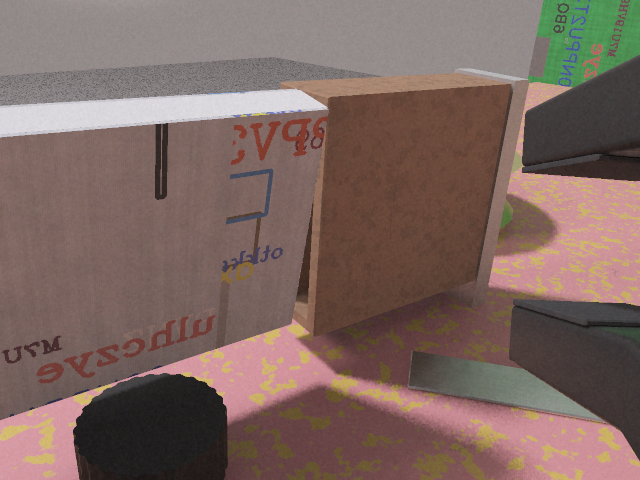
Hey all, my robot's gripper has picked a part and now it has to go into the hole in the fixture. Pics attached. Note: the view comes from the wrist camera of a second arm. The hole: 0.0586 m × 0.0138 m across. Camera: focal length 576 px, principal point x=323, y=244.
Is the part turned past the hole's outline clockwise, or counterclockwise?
clockwise

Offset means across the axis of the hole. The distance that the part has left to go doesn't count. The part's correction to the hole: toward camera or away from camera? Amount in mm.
Away from camera, 16.3 mm.
